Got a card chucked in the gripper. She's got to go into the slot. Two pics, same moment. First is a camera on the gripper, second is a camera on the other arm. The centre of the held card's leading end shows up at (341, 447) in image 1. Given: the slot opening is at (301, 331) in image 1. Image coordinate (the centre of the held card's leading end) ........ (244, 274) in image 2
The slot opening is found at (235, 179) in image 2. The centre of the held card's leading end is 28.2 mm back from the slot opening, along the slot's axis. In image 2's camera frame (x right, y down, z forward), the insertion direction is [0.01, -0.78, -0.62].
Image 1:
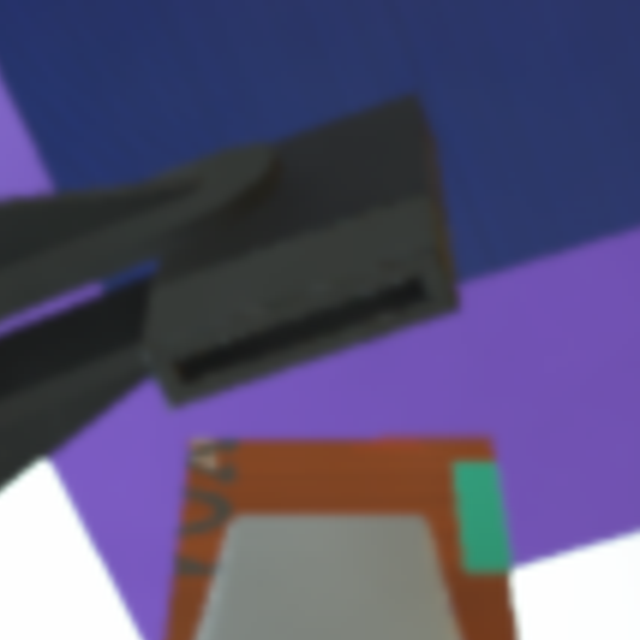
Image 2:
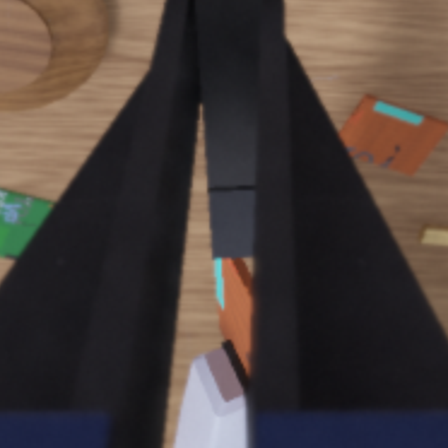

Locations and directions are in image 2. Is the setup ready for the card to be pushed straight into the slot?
Not yet. Twist the card 21° counterclockwise, as seen from its rear end. Move the card 1 mm left and 4 mm closer to the camera. Then slide it straight in.
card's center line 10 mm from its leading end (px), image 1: (342, 508)
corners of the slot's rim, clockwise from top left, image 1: (172, 362), (421, 275), (430, 299), (182, 385)
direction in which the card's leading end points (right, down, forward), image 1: [-0.04, -0.30, 0.95]
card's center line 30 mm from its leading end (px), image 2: (247, 371)
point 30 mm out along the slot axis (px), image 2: (239, 301)
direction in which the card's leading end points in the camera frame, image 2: [0.01, -0.78, -0.62]
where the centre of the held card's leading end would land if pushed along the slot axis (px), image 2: (240, 158)
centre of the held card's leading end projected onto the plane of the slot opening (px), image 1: (340, 306)
